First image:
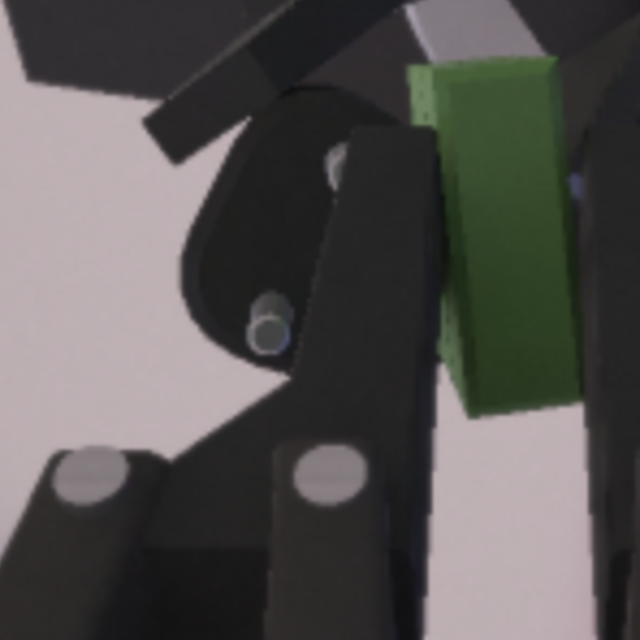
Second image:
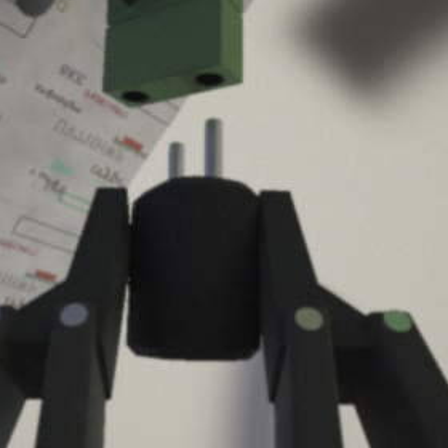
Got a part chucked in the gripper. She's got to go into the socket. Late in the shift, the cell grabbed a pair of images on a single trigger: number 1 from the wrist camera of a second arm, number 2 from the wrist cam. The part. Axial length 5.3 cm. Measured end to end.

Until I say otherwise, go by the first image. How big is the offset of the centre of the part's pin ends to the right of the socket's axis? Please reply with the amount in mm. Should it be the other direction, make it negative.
-17.0
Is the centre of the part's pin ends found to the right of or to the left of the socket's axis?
left
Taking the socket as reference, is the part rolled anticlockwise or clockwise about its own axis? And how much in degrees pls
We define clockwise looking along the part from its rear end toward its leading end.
32.3 degrees anticlockwise
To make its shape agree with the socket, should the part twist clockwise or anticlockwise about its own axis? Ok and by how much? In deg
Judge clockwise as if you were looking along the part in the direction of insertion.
32.3 degrees clockwise
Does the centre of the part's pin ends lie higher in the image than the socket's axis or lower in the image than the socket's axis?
lower
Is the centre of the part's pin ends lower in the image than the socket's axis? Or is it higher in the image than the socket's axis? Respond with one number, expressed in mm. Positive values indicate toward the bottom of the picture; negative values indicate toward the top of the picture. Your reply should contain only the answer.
5.7
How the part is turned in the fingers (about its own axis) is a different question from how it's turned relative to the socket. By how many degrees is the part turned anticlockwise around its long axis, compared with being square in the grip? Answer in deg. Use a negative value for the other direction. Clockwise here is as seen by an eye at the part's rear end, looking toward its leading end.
-28.3
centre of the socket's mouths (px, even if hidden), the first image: (473, 202)
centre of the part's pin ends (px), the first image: (308, 254)
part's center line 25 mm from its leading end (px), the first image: (308, 225)
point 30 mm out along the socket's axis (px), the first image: (446, 176)
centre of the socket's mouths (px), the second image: (171, 88)
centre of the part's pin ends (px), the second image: (194, 132)
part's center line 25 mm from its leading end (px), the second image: (192, 232)
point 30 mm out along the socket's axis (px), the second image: (167, 224)
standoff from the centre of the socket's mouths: 3.7 mm
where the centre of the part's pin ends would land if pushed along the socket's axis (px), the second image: (194, 118)
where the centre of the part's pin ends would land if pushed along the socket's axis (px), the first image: (308, 259)
